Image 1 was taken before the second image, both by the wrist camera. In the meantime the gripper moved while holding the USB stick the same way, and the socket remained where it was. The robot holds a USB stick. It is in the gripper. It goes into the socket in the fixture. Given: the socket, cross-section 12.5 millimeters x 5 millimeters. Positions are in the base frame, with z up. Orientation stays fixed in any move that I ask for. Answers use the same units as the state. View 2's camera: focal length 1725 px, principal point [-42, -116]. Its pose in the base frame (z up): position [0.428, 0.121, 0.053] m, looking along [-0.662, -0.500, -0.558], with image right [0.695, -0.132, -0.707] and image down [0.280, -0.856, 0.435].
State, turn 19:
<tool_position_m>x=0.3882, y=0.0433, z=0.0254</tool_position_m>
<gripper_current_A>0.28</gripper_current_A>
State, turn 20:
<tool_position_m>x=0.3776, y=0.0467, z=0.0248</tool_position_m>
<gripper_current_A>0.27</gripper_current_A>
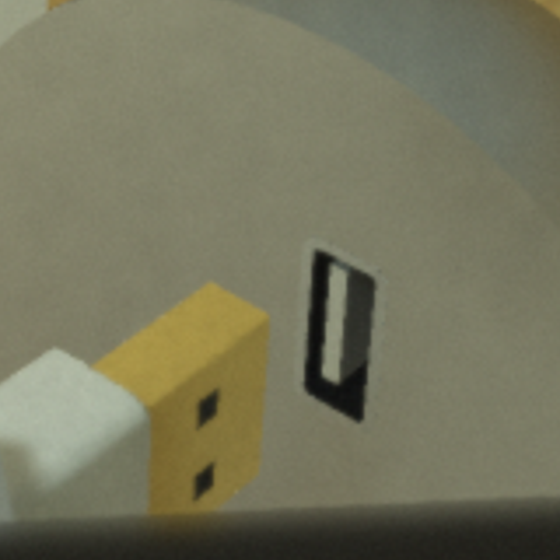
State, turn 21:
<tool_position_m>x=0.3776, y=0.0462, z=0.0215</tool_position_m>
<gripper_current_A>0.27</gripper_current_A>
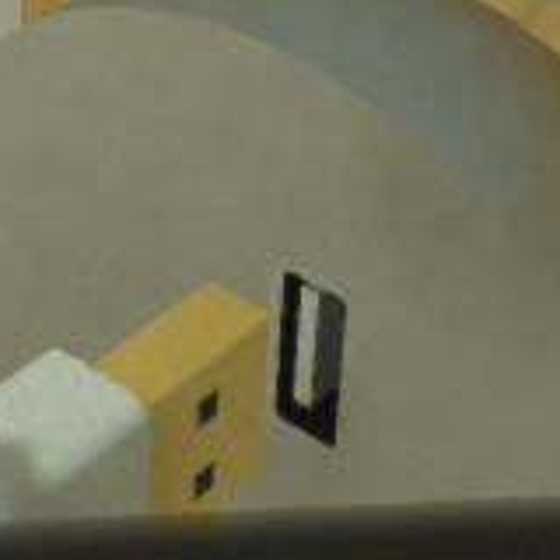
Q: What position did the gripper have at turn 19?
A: x=0.3882, y=0.0433, z=0.0254
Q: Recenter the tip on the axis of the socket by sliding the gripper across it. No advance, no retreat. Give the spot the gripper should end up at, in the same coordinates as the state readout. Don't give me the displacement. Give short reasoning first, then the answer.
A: Now at x=0.3776, y=0.0462, z=0.0215
Move by x=-0.0037, y=-0.0087, z=0.0013
x: 0.3776 - 0.0037 = 0.3739
y: 0.0462 - 0.0087 = 0.0375
z: 0.0215 + 0.0013 = 0.0228
Answer: x=0.3739, y=0.0375, z=0.0228
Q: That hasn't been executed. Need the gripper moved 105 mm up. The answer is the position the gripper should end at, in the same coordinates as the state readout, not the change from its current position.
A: x=0.3776, y=0.0462, z=0.1265
